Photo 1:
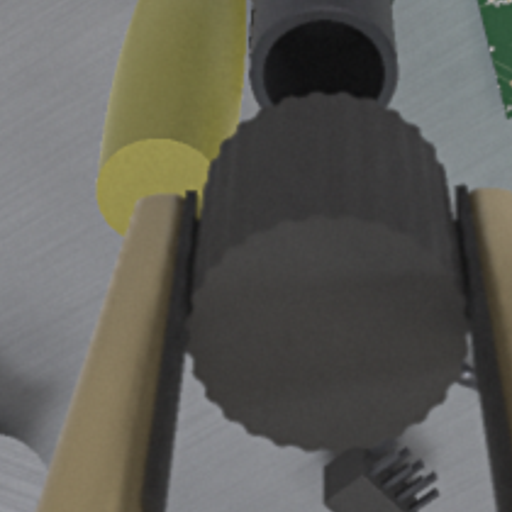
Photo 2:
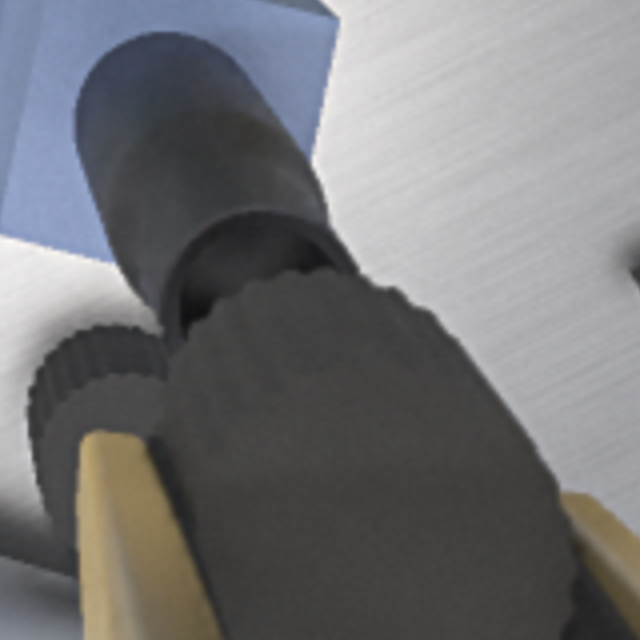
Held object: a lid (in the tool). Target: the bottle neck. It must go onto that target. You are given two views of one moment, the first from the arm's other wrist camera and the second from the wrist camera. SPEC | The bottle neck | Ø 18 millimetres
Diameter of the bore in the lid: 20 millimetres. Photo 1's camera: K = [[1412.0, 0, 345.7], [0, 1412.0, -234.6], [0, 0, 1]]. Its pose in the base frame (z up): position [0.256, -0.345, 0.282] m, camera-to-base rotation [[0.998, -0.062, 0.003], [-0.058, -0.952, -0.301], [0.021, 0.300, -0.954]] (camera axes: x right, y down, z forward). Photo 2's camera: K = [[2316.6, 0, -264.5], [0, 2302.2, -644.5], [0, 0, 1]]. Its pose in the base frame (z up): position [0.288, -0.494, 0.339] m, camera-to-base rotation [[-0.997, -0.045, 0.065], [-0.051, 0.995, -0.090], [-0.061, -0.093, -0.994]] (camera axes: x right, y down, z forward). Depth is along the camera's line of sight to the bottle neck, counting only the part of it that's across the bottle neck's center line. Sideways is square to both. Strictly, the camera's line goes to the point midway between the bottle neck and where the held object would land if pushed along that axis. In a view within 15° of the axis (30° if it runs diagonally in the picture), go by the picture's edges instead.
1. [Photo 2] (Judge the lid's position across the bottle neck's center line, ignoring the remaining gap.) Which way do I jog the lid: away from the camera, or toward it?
toward
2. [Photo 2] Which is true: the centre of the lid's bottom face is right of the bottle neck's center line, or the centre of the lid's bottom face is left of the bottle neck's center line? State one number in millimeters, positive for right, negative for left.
-1
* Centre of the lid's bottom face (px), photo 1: (326, 201)
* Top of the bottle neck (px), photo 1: (323, 75)
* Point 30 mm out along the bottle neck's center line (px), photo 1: (325, 228)
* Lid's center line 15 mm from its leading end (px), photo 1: (327, 298)
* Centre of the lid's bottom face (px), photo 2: (323, 441)
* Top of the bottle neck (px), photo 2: (265, 313)
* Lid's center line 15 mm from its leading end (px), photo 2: (365, 524)
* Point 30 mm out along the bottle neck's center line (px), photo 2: (333, 444)
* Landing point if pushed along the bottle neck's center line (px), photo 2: (263, 324)
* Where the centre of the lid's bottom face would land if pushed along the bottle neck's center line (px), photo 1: (324, 68)
